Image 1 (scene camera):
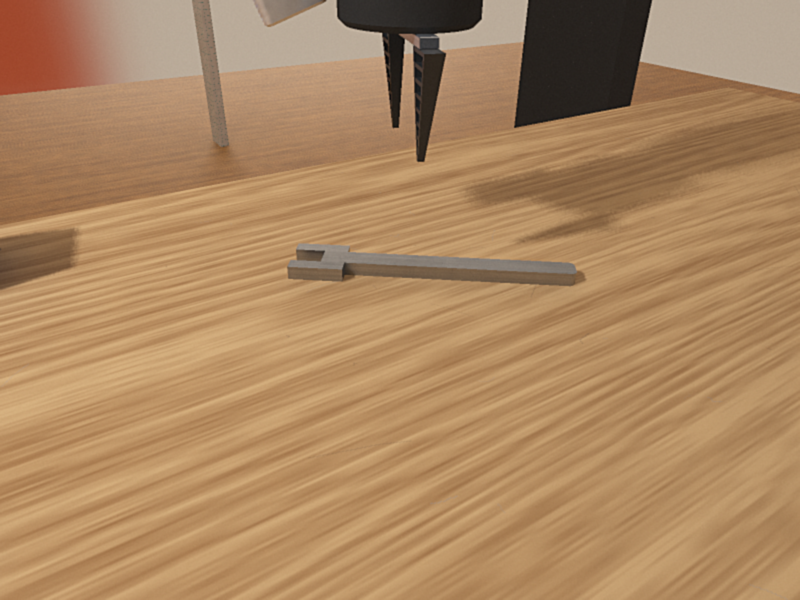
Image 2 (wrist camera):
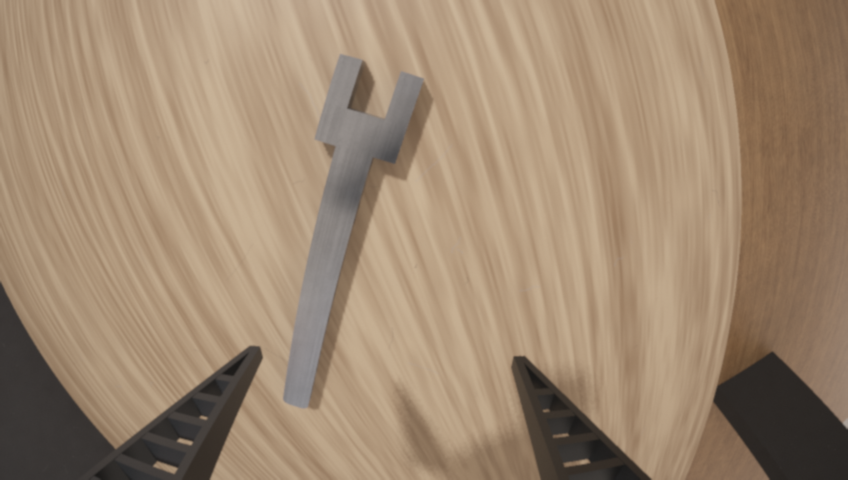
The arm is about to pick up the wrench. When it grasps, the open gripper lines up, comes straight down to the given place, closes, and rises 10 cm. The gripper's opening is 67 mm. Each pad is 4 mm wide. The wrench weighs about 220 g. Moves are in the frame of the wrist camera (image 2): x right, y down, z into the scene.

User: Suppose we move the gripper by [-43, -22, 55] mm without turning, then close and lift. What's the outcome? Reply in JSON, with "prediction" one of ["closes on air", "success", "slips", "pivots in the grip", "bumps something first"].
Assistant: {"prediction": "closes on air"}

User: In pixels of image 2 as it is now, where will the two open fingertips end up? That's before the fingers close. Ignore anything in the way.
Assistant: [224, 258] and [374, 264]
